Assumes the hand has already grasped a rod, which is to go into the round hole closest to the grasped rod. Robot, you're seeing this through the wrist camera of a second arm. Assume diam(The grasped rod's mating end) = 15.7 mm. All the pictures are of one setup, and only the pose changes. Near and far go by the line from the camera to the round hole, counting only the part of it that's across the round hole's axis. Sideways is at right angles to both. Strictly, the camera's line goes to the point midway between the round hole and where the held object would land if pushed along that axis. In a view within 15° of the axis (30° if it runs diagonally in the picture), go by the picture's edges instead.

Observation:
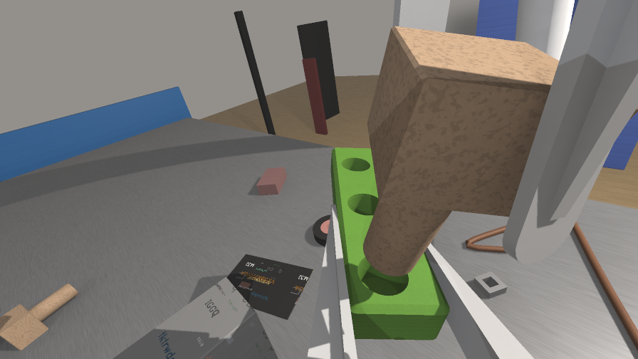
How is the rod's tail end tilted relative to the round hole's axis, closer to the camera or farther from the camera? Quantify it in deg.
9° closer

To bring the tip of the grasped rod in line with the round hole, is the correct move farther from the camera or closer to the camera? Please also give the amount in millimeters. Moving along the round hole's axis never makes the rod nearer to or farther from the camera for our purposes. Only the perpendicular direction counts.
3.7 mm farther

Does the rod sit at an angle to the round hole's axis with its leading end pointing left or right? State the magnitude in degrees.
8° left

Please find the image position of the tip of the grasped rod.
[389, 251]

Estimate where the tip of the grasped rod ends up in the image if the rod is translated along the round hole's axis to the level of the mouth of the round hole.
[381, 282]

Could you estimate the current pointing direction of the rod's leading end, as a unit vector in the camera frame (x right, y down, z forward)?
[-0.10, 0.73, 0.68]

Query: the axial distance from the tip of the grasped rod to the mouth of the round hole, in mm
14.2

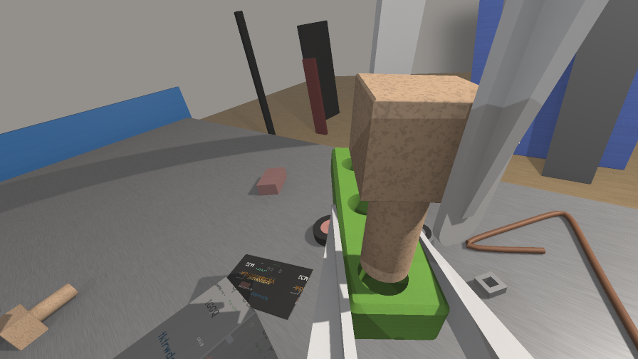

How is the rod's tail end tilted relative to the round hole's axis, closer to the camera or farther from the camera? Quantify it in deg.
0°

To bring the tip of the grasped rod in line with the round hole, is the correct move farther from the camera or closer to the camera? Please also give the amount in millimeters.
0.3 mm farther

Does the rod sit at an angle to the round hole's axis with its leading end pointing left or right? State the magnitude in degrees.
0°

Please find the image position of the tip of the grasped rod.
[384, 262]

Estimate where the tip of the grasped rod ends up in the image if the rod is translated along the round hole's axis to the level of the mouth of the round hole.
[381, 273]

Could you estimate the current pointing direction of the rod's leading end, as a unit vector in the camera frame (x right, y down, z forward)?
[-0.03, 0.85, 0.52]

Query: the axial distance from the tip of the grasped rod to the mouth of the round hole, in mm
5.7

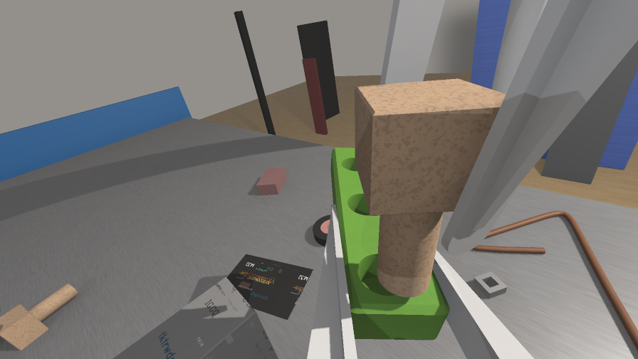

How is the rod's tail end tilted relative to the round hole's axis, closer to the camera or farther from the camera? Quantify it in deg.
0°

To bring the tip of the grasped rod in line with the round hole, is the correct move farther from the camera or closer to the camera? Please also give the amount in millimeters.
2.4 mm farther

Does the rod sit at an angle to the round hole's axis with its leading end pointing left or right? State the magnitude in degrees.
6° right

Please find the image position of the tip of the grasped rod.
[402, 275]

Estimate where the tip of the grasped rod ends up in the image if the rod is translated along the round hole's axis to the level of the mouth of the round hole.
[399, 285]

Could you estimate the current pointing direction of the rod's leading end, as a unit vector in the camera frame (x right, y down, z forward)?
[0.07, 0.87, 0.48]

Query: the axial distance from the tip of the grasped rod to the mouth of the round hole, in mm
5.0

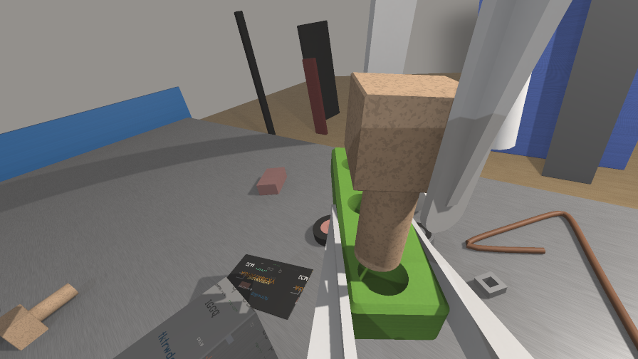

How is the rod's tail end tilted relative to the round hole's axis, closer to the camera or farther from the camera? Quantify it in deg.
1° farther

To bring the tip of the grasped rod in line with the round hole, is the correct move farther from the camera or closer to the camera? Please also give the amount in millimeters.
3.4 mm closer

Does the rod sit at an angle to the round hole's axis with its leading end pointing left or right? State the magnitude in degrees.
0°

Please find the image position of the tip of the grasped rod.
[377, 252]

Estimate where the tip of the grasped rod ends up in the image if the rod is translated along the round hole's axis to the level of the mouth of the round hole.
[375, 263]

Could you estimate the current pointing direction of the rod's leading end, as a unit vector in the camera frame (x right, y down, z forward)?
[-0.04, 0.86, 0.52]

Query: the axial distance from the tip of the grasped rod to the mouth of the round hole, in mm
5.0

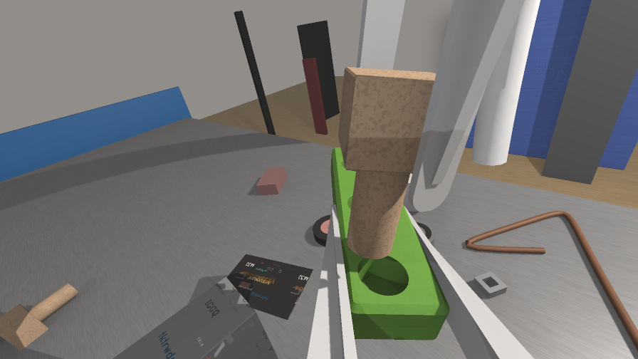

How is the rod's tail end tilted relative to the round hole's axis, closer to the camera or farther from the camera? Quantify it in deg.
5° farther

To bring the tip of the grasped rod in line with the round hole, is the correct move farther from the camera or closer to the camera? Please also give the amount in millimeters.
6.2 mm closer

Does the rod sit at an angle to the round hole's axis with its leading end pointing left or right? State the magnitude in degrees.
0°

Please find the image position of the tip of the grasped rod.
[369, 242]

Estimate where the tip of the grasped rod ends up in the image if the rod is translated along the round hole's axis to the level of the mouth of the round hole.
[366, 254]

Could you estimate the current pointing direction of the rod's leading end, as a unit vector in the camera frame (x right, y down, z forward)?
[-0.06, 0.89, 0.46]

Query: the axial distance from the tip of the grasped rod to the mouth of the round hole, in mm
6.0

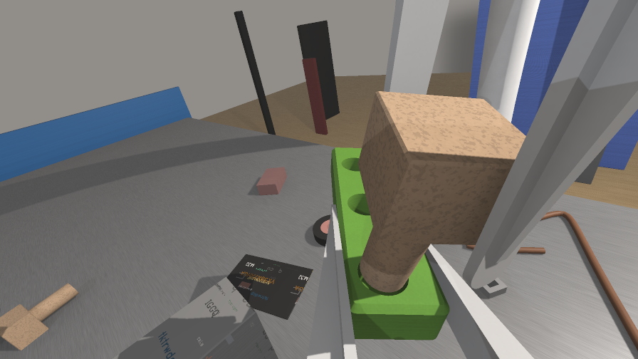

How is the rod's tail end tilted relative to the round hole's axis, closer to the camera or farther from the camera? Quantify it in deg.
8° closer

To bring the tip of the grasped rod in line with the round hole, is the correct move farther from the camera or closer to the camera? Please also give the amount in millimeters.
0.2 mm closer

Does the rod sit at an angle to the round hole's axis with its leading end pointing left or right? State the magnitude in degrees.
7° left

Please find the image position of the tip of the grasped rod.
[383, 269]

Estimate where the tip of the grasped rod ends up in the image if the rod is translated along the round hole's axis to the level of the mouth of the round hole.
[382, 272]

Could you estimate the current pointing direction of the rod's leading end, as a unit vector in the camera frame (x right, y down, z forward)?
[-0.09, 0.74, 0.66]

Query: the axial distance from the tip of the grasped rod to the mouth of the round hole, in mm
1.6

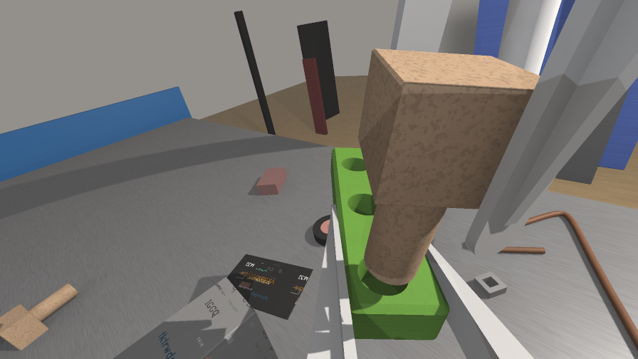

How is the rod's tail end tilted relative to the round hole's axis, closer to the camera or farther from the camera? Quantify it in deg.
4° closer

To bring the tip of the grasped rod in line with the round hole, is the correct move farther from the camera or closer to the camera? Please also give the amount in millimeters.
4.3 mm farther

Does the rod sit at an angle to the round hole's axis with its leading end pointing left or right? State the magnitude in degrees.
3° left

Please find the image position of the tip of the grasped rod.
[390, 261]

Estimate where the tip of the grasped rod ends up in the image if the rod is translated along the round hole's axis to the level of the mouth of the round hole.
[384, 284]

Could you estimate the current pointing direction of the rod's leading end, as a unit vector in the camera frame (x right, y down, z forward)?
[-0.06, 0.80, 0.59]

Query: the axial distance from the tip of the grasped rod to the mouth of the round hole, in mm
10.9

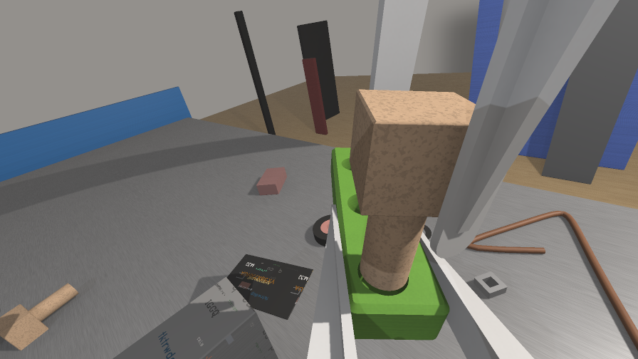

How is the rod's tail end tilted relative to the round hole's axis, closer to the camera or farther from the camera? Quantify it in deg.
0°

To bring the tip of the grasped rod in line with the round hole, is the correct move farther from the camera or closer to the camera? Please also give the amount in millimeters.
0.0 mm

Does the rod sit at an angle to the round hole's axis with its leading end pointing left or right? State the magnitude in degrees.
0°

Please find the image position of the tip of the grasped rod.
[383, 270]

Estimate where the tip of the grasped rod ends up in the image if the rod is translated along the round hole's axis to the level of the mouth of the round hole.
[382, 273]

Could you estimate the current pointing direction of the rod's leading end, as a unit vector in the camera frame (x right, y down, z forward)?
[-0.03, 0.85, 0.52]

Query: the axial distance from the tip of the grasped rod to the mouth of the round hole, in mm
1.6
